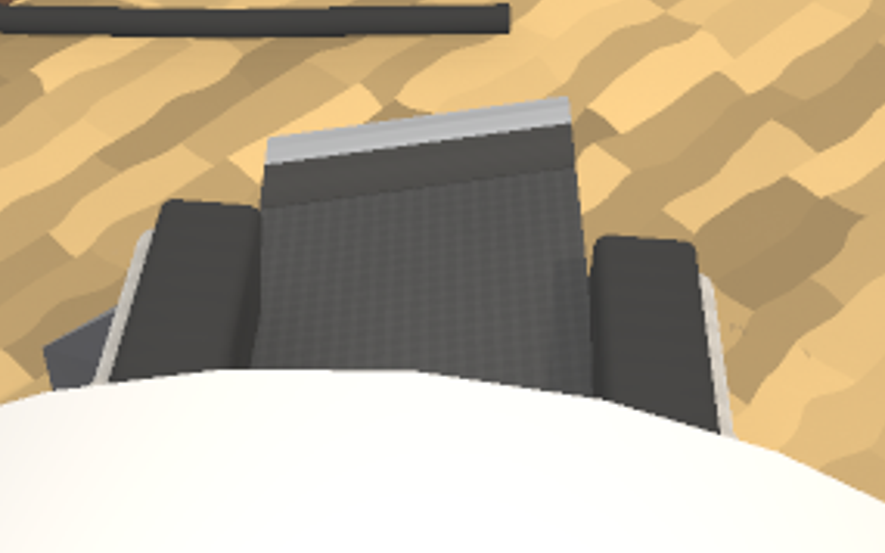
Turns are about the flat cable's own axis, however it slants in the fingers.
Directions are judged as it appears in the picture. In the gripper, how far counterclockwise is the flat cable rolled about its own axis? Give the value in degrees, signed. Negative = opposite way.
13.3
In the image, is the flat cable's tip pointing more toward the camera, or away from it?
Away
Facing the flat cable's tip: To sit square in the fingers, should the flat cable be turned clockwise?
No
